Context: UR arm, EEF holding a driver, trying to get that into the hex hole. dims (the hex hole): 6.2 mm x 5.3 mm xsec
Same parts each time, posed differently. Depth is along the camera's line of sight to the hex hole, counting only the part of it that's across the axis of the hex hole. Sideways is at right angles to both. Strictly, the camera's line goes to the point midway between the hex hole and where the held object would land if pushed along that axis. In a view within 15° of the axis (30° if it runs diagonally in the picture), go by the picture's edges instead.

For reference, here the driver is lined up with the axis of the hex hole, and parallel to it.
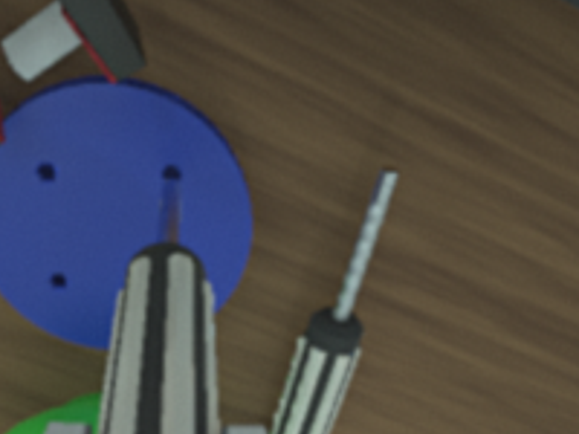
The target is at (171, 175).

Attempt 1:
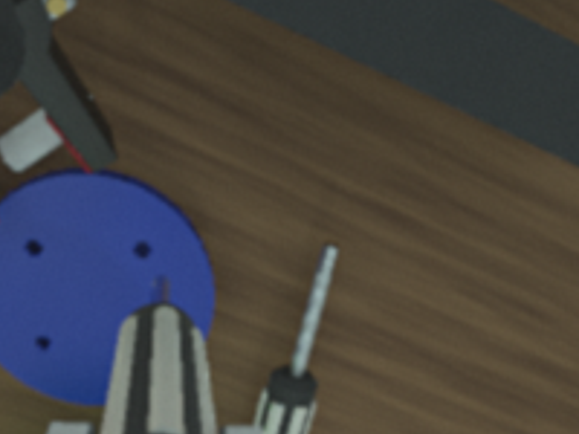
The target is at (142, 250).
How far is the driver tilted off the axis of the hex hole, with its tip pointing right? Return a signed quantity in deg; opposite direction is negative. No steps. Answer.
0

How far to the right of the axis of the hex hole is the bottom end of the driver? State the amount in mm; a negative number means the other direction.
7.1
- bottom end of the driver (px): (161, 282)

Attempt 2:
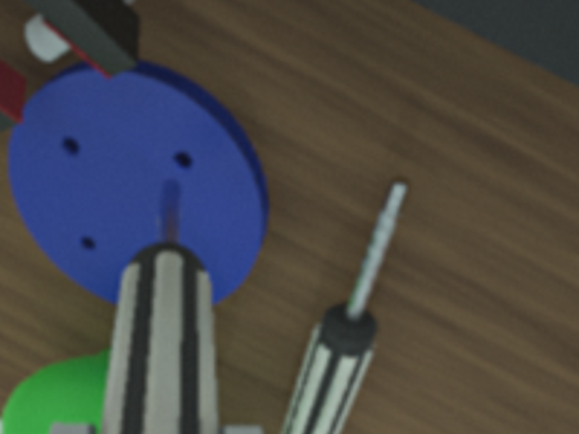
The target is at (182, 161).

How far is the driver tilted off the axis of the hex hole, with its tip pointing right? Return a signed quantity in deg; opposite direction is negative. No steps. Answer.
-11

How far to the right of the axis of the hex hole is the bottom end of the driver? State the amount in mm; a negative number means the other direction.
1.0

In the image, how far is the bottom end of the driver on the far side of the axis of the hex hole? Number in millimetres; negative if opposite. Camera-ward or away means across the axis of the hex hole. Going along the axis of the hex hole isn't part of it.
-1.1
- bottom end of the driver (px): (170, 187)

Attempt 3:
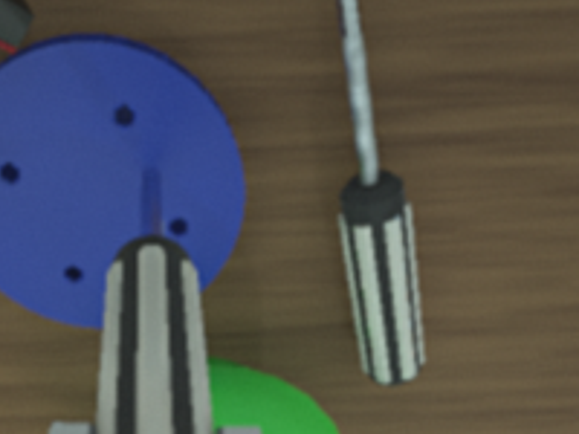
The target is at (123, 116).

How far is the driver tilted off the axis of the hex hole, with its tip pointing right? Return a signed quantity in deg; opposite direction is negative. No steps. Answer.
1

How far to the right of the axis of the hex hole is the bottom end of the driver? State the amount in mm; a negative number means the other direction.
7.5

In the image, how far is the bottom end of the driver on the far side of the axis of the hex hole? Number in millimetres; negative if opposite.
14.4
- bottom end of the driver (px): (150, 175)

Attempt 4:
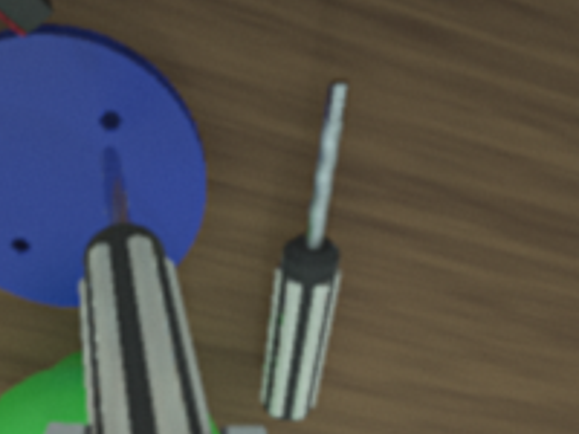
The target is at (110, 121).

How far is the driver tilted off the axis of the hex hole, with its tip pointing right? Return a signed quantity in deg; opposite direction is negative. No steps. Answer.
-7

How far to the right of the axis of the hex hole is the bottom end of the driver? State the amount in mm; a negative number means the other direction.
1.1

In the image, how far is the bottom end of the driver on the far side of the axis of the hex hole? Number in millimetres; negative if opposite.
3.9
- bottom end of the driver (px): (109, 155)

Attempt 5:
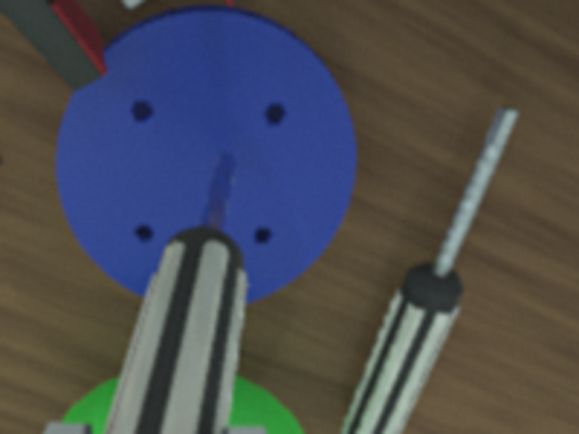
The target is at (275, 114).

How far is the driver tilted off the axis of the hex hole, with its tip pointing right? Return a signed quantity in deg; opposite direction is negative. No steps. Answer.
8

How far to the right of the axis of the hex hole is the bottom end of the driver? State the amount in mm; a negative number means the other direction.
-15.7

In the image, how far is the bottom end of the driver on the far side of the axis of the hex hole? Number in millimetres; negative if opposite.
5.9
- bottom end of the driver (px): (226, 160)

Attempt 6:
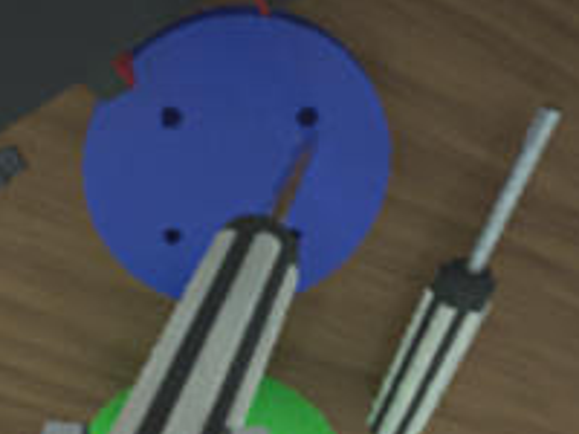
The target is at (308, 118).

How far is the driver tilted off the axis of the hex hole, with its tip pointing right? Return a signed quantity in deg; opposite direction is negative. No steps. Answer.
18

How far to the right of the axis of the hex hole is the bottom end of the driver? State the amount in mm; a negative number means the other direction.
-0.7

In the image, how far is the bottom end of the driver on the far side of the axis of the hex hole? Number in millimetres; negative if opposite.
1.4
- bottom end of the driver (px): (310, 136)

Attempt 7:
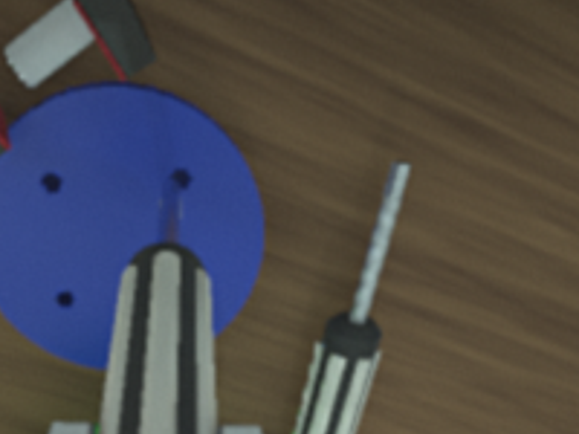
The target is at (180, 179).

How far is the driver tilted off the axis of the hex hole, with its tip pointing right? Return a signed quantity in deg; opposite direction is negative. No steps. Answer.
5

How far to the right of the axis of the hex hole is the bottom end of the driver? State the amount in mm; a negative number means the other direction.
-3.2

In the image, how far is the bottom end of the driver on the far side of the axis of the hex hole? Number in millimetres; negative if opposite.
0.9
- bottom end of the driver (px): (170, 187)
